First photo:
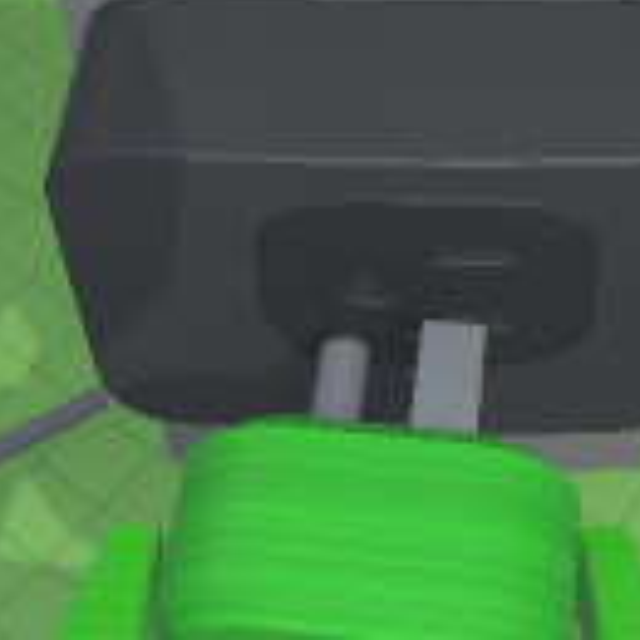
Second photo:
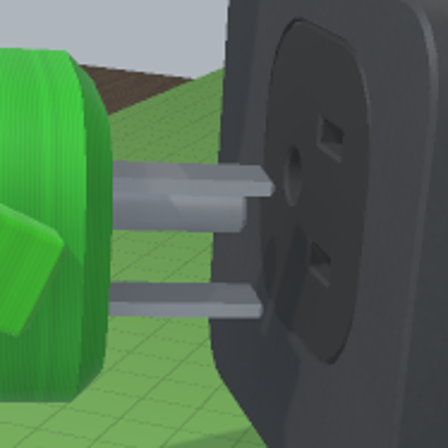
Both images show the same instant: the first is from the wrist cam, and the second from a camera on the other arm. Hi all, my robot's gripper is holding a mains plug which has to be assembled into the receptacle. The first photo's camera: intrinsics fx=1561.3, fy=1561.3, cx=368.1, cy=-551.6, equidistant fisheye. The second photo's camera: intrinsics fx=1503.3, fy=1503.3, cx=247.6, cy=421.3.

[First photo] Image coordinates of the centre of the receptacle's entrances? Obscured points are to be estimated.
(426, 291)
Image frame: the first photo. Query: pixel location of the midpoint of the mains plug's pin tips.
(403, 351)
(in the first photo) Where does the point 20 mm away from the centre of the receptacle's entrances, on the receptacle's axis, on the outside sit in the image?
(420, 453)
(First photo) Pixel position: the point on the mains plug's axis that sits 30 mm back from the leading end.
(367, 603)
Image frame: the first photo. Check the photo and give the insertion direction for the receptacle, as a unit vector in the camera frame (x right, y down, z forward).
[0.05, -0.42, 0.91]
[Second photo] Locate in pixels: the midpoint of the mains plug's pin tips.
(253, 226)
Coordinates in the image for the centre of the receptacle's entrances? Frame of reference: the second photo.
(308, 188)
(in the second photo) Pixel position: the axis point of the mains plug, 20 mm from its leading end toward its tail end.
(62, 222)
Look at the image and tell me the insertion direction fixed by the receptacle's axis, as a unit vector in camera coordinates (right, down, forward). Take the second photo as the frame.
[0.96, -0.03, 0.26]
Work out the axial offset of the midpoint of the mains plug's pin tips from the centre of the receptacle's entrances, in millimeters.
4.9 mm
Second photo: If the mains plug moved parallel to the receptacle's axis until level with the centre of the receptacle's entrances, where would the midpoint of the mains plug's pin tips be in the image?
(298, 226)
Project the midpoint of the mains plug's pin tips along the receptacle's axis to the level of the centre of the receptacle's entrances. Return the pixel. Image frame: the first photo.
(404, 314)
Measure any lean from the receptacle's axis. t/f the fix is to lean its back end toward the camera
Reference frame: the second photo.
true
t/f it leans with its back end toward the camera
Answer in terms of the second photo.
false
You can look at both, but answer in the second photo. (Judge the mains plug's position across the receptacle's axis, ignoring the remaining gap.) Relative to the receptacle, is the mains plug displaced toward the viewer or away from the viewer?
Away from the viewer
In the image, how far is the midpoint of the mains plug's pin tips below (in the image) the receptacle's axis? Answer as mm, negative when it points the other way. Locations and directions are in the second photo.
3.9
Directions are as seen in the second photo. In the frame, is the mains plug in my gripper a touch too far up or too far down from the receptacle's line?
down
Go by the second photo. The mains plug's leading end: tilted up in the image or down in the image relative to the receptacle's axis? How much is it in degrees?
Down, 1.1 degrees
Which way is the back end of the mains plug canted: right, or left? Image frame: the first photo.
It's canted left.
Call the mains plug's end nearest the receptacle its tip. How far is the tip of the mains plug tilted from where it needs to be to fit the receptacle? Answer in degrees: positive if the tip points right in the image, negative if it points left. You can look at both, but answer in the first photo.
+4.0°
